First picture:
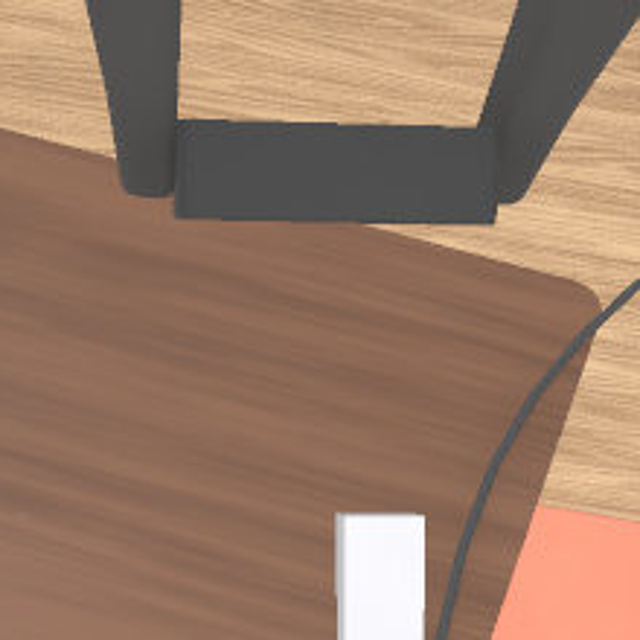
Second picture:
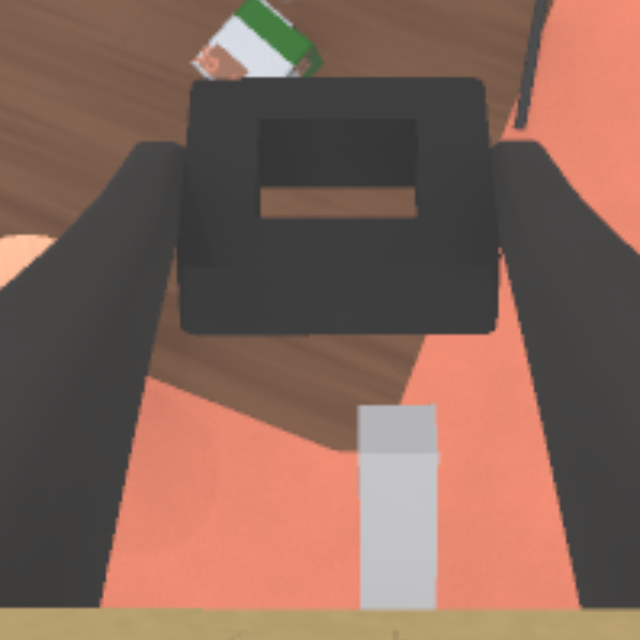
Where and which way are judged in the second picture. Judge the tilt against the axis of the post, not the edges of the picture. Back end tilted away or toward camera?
toward

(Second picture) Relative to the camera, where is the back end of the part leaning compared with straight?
Toward the camera

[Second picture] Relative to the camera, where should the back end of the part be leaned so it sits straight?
Away from the camera

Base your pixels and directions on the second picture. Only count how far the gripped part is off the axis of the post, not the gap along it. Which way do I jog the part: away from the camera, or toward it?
away

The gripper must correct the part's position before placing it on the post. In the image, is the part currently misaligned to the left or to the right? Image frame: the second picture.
To the left

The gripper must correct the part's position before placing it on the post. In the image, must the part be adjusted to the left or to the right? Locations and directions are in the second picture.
To the right
